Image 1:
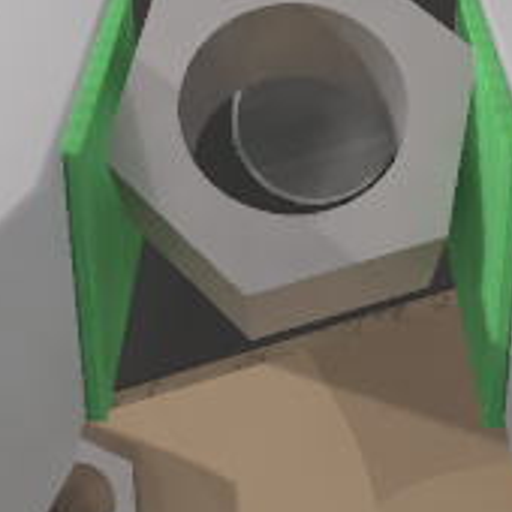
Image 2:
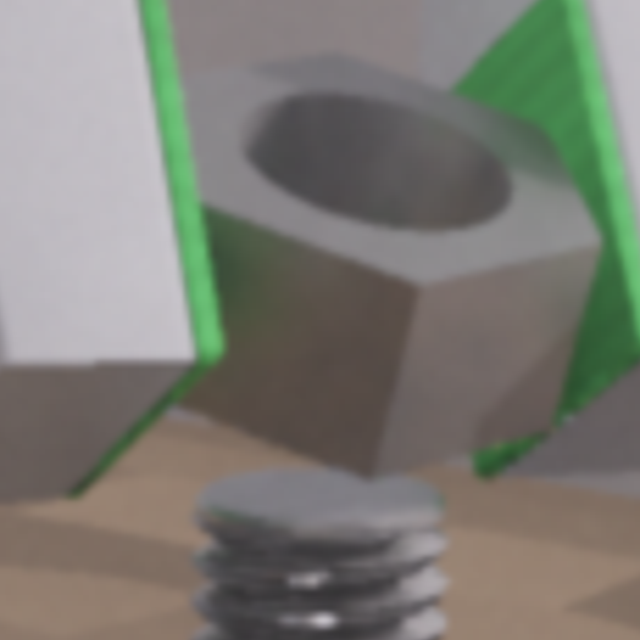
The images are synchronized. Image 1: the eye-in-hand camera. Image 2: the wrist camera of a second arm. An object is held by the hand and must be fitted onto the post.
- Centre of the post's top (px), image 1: [315, 118]
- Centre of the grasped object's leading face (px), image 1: [292, 168]
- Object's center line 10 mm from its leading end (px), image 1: [292, 105]
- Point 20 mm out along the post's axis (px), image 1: [337, 113]
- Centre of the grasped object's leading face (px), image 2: [329, 352]
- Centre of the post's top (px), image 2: [321, 493]
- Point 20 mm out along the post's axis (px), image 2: [330, 54]
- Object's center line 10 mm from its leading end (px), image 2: [375, 164]
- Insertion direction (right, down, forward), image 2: [-0.02, 1.00, 0.03]
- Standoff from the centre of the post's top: 5.8 mm
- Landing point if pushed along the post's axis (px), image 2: [326, 475]
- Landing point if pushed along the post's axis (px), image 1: [289, 166]
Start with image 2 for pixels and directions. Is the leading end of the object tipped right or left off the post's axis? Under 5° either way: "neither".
Left
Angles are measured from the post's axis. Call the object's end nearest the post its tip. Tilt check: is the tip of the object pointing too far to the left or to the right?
left
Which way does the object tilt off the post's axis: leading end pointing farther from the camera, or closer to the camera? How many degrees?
Farther, 19°
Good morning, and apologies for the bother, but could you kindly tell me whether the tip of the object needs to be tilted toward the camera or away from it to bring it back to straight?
Toward
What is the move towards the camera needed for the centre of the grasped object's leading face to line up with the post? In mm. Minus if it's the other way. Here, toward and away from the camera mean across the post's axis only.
+3.7
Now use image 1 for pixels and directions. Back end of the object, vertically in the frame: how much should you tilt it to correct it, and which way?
22°, down
